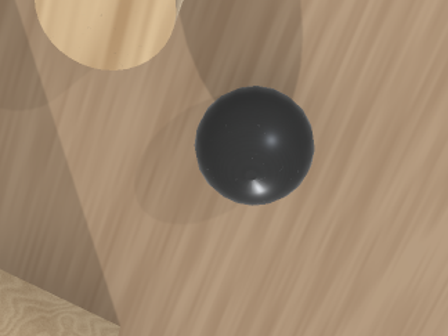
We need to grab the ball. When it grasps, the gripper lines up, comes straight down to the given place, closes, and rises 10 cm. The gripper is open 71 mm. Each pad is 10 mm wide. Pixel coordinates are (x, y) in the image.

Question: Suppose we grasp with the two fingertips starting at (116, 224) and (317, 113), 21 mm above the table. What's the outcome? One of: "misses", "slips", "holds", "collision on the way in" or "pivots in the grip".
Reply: holds
